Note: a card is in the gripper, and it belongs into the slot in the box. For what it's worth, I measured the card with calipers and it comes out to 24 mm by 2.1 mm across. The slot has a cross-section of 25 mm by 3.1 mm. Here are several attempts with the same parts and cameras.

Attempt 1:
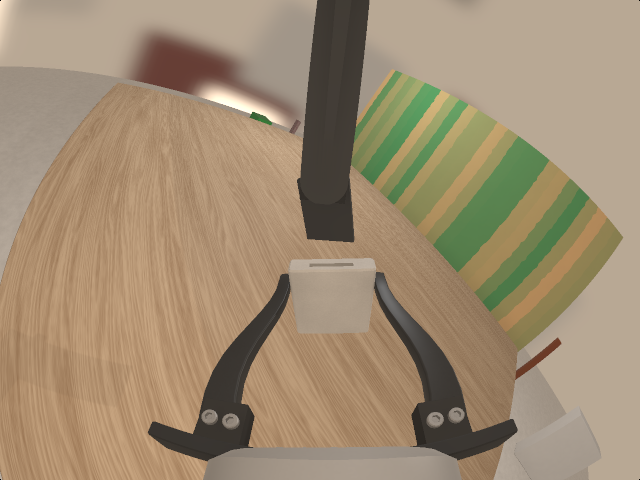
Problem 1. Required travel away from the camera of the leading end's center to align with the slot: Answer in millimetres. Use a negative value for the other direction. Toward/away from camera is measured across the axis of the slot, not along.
+8.0
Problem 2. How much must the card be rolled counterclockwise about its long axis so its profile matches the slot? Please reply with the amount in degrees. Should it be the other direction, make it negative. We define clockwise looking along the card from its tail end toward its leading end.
+17
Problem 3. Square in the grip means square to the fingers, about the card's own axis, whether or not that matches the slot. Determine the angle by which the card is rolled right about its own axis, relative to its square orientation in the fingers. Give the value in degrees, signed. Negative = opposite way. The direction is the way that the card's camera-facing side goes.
-18
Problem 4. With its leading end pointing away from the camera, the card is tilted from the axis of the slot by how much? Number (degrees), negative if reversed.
+2
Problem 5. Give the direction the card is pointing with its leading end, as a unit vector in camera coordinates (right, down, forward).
[0.13, 0.84, 0.52]

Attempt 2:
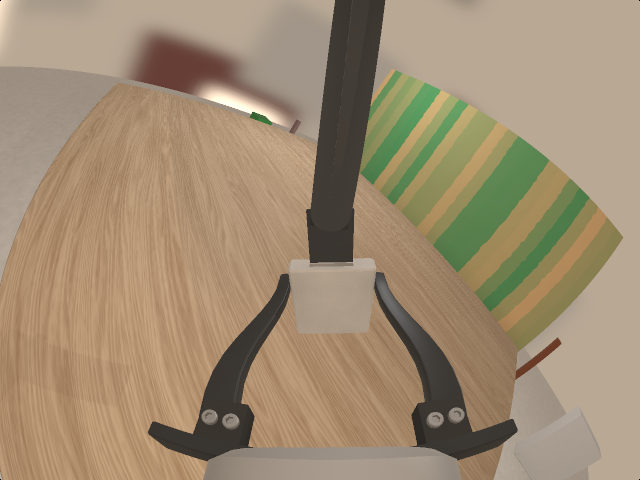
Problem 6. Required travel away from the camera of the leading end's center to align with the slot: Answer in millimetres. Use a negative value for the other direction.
0.0
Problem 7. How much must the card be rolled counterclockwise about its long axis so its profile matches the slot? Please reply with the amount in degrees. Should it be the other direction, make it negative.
0
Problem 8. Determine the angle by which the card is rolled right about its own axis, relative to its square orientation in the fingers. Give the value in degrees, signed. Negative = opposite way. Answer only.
0
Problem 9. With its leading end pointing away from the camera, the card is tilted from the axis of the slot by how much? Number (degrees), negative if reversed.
0
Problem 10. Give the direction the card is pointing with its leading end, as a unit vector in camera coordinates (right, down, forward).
[0.04, 0.86, 0.50]

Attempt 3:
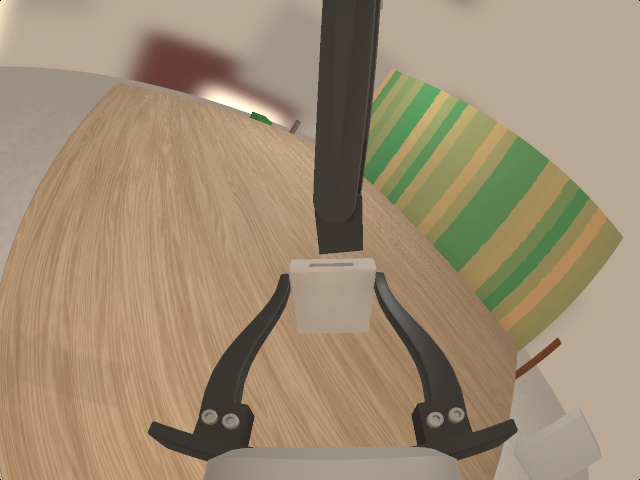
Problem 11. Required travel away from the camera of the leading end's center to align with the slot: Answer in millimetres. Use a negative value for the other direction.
-0.4
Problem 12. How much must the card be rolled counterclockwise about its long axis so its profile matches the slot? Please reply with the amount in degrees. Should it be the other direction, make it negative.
-3
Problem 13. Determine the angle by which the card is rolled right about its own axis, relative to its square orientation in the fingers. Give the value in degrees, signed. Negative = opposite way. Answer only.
+20
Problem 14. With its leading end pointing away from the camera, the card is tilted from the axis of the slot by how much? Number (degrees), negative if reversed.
0
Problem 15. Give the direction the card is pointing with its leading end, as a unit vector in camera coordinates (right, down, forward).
[0.09, 0.86, 0.50]

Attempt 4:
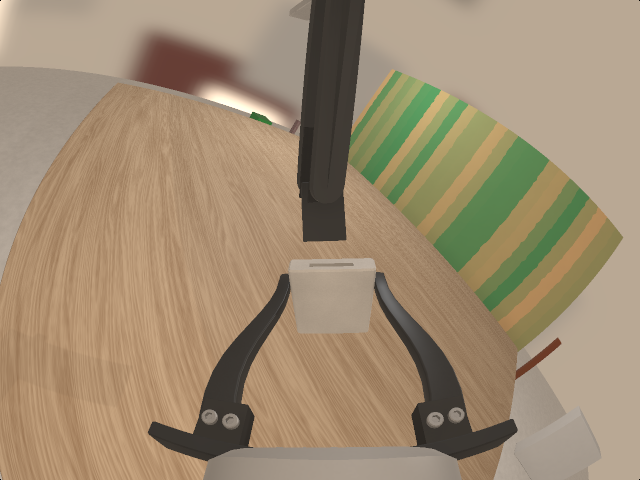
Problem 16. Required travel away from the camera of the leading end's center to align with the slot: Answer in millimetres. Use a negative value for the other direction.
-0.2
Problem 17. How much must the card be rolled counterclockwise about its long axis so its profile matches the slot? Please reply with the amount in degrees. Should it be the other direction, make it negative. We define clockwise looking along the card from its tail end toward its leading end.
-22
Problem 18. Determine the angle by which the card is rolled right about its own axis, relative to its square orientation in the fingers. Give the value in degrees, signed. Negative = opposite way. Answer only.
-17
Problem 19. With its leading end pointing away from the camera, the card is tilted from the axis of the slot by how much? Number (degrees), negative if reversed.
-34
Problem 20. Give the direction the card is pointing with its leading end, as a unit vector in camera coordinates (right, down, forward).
[0.05, 1.00, -0.07]

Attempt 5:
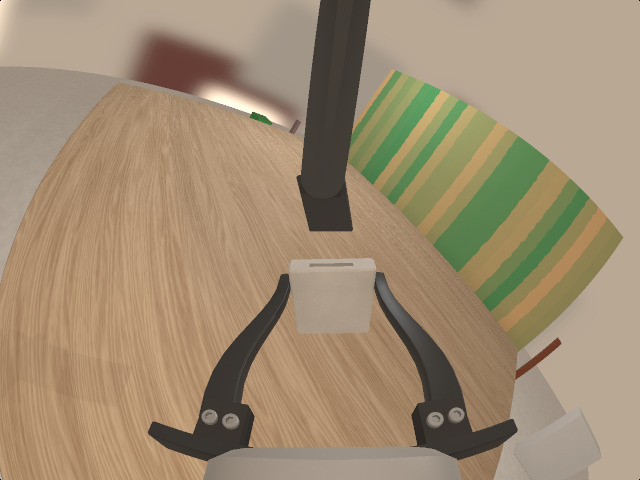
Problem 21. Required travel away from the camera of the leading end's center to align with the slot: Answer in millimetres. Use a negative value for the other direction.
-3.0
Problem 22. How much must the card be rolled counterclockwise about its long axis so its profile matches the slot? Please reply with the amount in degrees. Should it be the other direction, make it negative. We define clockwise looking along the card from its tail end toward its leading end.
+17
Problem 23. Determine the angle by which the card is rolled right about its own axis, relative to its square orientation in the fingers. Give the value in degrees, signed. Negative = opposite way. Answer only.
-17
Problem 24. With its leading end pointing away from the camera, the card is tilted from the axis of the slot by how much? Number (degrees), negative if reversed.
+2
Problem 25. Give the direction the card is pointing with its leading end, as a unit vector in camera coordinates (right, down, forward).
[0.19, 0.83, 0.52]

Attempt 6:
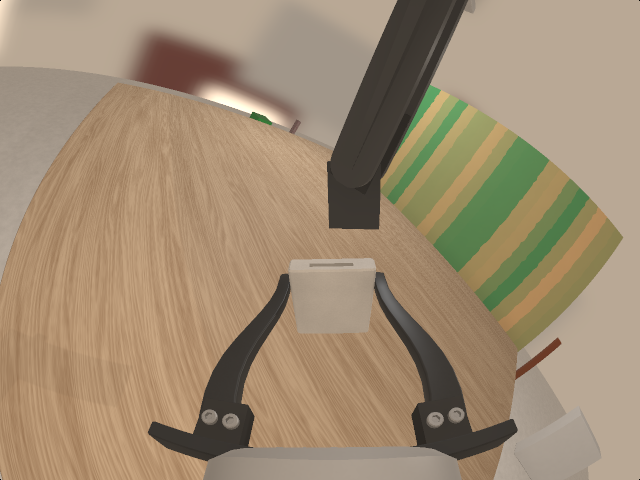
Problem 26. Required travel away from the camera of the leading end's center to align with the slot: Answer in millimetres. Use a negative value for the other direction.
+8.3
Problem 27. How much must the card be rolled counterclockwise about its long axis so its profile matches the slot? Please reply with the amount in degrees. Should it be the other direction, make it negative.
+7
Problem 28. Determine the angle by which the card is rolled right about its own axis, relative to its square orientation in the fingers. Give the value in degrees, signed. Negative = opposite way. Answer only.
+24
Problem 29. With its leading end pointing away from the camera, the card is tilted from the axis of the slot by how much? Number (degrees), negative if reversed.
-7
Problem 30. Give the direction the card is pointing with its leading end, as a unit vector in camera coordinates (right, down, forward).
[0.04, 0.92, 0.38]

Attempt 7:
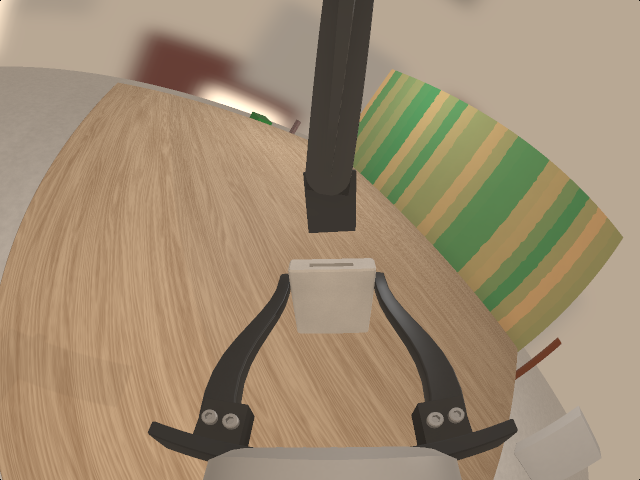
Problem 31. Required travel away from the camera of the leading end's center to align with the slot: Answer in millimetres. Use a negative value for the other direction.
+2.4
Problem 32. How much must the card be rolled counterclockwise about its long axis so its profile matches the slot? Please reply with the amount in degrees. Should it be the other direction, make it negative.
-2
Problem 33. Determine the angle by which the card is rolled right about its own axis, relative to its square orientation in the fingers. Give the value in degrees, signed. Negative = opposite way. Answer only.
+10
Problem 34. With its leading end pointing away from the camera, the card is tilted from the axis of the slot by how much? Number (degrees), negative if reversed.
+3
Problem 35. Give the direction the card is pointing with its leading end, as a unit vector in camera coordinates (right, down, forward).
[0.06, 0.84, 0.55]

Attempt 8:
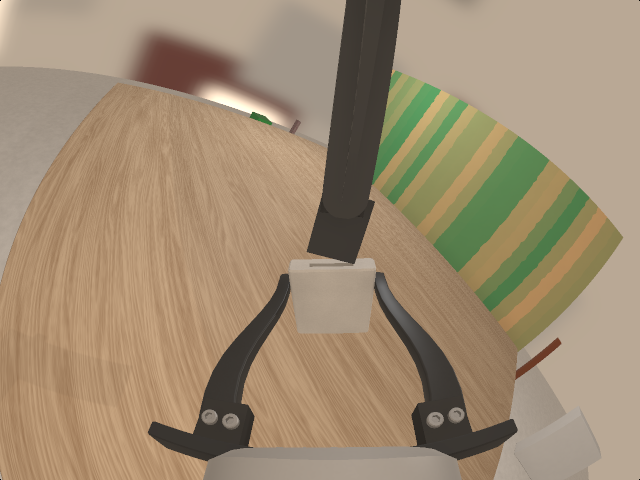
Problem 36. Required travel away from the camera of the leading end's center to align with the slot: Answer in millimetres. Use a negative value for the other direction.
+14.9
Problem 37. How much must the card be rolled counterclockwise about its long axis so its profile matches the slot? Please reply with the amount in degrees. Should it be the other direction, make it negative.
0
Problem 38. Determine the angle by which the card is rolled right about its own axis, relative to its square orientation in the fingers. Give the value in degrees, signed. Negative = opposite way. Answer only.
-2
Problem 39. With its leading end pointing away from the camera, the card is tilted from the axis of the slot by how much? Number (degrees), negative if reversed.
-12
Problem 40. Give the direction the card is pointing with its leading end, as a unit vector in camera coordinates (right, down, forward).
[-0.26, 0.92, 0.30]
